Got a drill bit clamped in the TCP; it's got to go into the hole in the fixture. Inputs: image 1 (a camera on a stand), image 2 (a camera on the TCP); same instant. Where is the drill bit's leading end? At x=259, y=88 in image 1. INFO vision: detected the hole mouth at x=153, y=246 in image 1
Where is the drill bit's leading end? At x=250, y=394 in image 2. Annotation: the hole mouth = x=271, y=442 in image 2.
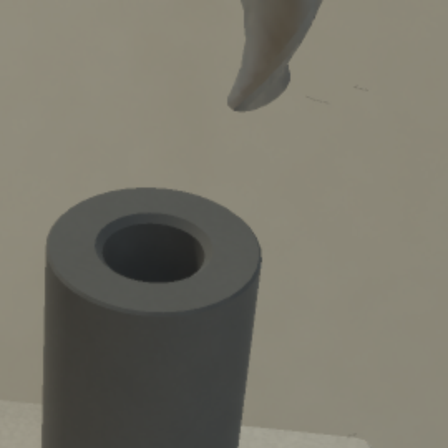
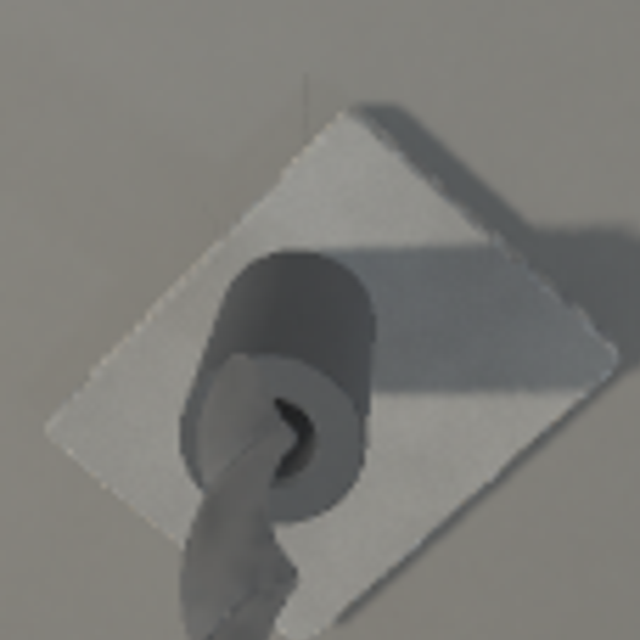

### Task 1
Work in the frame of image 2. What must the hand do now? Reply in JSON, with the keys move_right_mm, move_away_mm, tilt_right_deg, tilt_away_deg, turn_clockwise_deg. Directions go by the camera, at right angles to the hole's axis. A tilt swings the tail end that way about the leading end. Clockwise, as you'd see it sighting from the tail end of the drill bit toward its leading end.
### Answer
{"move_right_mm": 4.4, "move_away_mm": 15.4, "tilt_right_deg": -5, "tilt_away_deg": 1, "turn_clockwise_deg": 0}
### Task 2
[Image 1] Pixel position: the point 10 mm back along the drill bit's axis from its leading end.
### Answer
x=271, y=20
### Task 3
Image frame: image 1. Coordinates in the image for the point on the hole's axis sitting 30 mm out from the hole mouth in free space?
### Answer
x=169, y=38
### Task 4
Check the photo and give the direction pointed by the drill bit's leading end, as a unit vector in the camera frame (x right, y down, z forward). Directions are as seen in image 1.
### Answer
[-0.08, 0.70, 0.71]
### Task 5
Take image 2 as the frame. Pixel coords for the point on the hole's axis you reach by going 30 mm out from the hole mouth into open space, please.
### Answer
x=248, y=551
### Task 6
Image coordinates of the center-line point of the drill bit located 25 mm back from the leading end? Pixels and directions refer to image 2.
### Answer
x=245, y=488
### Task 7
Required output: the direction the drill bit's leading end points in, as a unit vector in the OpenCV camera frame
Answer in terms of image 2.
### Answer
[0.01, -0.31, 0.95]
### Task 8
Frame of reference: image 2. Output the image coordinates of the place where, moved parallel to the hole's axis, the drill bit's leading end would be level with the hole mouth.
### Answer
x=264, y=341
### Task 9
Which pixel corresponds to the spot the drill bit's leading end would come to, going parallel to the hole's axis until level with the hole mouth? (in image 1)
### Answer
x=245, y=204
